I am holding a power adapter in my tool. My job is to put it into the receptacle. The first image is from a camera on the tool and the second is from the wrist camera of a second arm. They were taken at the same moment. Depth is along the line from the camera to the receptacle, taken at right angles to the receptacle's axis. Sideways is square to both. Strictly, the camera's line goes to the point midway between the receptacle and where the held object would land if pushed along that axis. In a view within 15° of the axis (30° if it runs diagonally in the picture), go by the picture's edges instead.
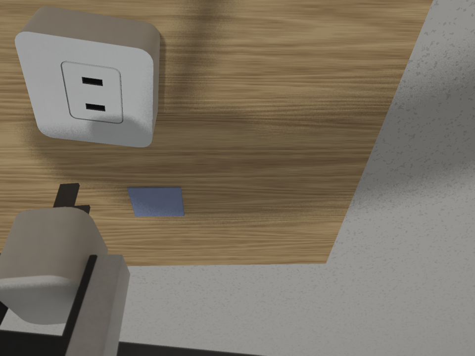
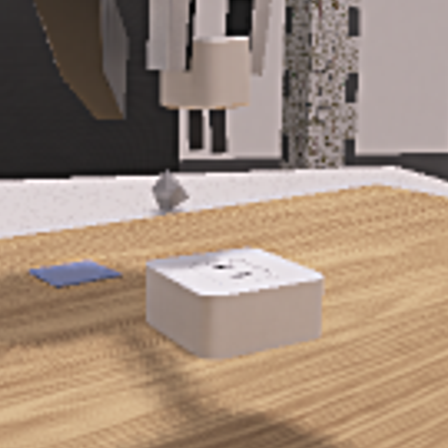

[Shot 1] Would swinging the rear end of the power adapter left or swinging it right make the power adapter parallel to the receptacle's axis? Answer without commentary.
left
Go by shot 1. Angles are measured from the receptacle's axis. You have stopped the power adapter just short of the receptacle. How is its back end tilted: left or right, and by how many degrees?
Right, 3°
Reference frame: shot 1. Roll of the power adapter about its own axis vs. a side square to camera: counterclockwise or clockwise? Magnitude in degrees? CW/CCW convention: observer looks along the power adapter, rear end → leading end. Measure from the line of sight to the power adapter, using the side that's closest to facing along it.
counterclockwise, 26 degrees
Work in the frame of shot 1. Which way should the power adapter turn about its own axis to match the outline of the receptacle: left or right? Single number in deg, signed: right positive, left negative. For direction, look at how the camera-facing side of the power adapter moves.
10
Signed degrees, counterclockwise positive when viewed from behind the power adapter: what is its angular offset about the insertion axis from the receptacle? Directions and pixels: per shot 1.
+10
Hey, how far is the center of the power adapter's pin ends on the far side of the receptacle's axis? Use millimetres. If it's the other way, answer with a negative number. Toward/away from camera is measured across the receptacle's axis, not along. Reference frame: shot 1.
14
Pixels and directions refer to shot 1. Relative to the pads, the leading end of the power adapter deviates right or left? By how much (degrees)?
left, 6 degrees
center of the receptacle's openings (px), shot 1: (94, 94)
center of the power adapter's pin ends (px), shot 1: (76, 195)
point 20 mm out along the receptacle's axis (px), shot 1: (81, 125)
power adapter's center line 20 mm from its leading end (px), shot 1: (63, 242)
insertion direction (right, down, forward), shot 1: [-0.03, -0.73, 0.68]
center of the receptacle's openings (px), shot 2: (231, 270)
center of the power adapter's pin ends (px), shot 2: (207, 152)
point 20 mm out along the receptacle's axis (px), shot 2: (232, 216)
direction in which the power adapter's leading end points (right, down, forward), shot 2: [0.02, 0.98, 0.17]
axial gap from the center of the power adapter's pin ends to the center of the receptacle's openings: 41 mm
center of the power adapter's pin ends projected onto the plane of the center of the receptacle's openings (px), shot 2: (206, 261)
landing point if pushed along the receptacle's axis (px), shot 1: (101, 125)
